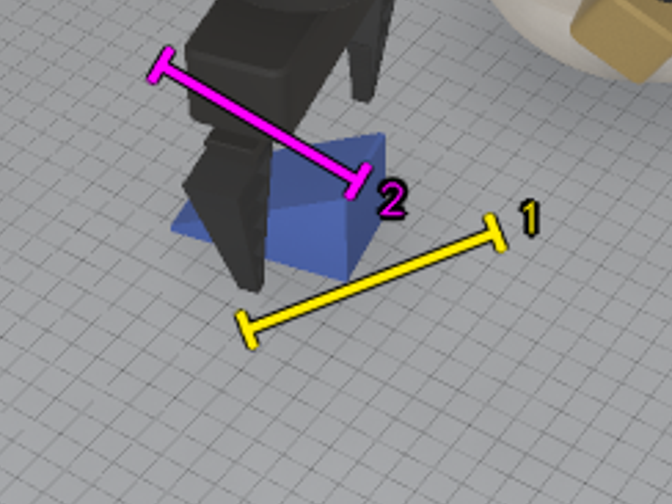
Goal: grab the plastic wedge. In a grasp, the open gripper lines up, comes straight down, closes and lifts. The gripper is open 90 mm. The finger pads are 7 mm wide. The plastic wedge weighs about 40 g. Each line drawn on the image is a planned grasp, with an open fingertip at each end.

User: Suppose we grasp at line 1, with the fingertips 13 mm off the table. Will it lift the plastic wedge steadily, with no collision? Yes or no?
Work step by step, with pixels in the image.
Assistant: Open fingertips: [246, 329] and [495, 232]
Way in: clear.
Between the pads: nothing. They close 11 mm to the side of it.
Answer: No
